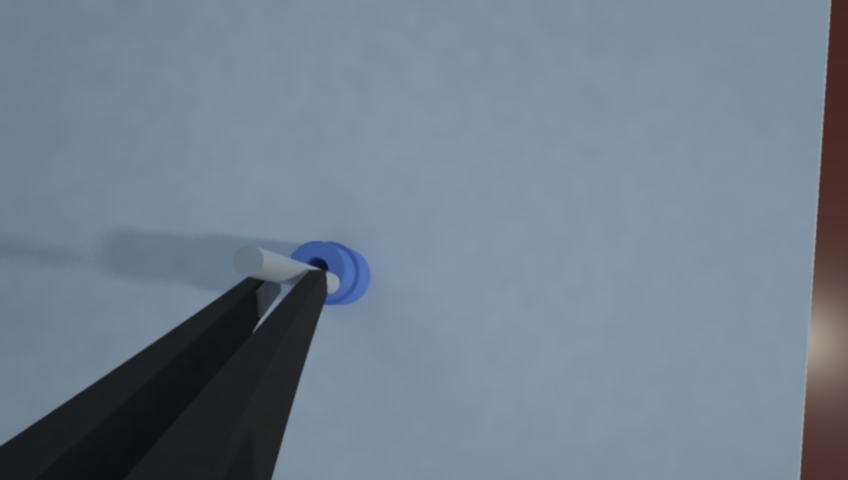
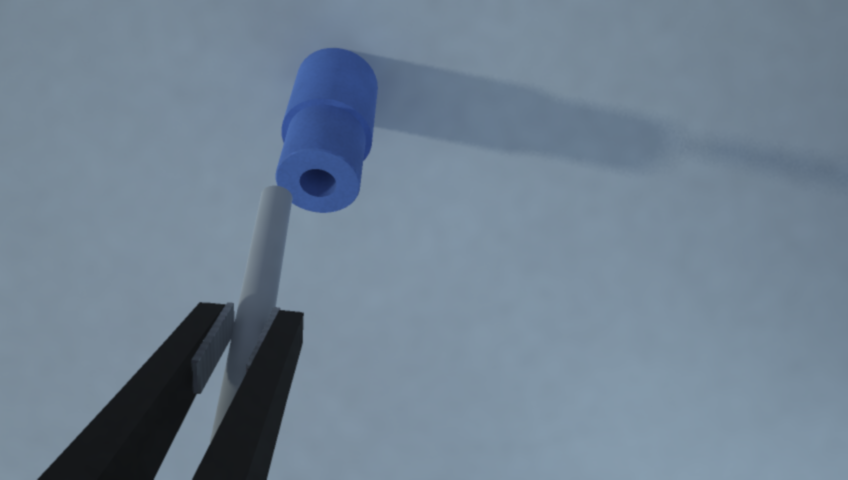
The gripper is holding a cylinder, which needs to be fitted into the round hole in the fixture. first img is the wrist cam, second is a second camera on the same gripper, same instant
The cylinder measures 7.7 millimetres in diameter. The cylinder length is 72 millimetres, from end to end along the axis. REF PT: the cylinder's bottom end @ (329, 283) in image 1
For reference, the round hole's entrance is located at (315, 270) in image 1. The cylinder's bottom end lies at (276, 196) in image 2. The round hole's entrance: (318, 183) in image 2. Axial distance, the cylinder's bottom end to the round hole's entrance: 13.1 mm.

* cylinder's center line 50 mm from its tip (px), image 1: (280, 269)
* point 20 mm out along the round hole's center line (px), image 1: (301, 266)
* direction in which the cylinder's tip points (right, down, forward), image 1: [0.11, 0.15, 0.98]
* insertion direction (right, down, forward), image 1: [0.06, 0.11, 0.99]
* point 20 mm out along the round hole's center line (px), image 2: (307, 234)
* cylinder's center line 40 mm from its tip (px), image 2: (252, 333)
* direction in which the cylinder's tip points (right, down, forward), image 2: [-0.05, -0.75, 0.66]
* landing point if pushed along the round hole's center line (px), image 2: (285, 164)
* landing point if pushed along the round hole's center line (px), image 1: (337, 284)
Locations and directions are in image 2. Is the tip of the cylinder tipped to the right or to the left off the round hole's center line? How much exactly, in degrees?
left, 3°
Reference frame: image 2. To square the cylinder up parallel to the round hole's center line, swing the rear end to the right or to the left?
left
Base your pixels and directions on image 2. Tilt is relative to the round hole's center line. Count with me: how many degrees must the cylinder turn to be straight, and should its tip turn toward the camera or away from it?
2 degrees, away from the camera.
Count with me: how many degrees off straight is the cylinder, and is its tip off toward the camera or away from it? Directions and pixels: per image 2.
2 degrees, toward the camera.
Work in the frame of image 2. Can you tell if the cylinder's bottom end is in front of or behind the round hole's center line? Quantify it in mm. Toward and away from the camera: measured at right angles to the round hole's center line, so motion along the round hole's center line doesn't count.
in front, 3.8 mm
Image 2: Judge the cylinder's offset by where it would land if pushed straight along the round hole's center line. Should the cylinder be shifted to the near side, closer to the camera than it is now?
No
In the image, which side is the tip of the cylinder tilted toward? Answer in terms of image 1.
Right
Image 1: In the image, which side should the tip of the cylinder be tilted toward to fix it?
Left
